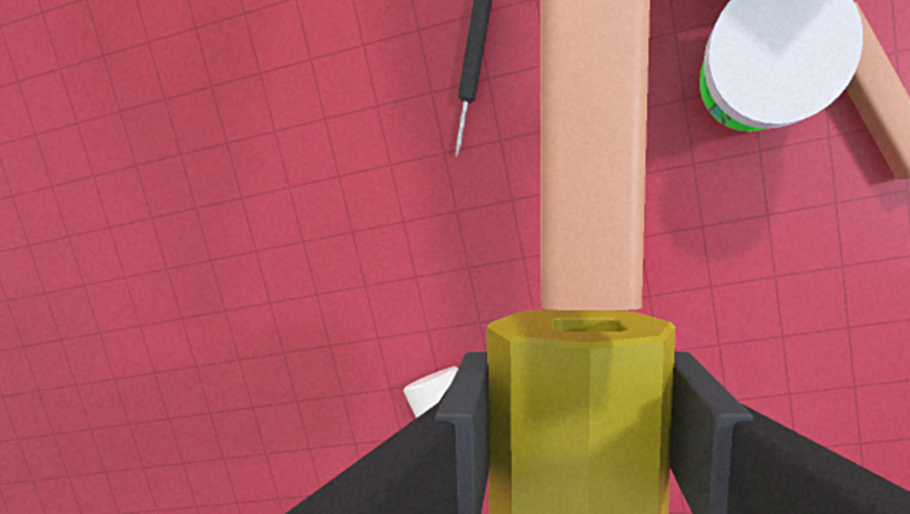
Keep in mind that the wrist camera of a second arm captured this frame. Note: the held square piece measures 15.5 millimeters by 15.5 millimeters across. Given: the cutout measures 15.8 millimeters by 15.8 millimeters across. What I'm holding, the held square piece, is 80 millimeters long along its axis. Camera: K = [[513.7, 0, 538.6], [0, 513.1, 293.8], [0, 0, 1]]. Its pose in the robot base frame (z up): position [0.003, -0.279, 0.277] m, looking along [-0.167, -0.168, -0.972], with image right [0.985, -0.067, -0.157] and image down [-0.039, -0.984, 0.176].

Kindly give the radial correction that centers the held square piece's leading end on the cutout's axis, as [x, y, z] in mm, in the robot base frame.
[-2.1, -1.3, -33.1]
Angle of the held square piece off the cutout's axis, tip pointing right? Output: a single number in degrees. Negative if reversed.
0
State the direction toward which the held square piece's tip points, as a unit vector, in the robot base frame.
[-0.06, -1.00, 0.05]
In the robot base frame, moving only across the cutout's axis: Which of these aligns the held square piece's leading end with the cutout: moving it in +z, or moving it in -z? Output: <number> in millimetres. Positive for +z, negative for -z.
-33.1
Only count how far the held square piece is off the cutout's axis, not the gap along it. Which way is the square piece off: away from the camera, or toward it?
toward
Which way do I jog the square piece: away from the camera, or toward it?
away
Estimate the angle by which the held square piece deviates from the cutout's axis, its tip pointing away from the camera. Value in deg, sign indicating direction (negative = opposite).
0
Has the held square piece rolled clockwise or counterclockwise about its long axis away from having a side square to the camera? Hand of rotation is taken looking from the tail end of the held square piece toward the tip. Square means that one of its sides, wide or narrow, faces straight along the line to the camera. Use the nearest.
counterclockwise
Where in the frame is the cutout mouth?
(587, 324)
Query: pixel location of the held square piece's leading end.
(588, 302)
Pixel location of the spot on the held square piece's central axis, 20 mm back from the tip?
(589, 177)
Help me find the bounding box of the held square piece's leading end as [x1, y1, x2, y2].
[540, 296, 645, 309]
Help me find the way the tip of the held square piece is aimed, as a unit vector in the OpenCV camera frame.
[0.00, 0.99, 0.13]
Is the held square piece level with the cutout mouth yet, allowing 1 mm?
no
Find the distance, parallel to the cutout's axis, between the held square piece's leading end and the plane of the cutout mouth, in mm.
10.2 mm
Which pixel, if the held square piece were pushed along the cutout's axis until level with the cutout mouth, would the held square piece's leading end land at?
(587, 362)
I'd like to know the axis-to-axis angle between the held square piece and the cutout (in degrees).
0
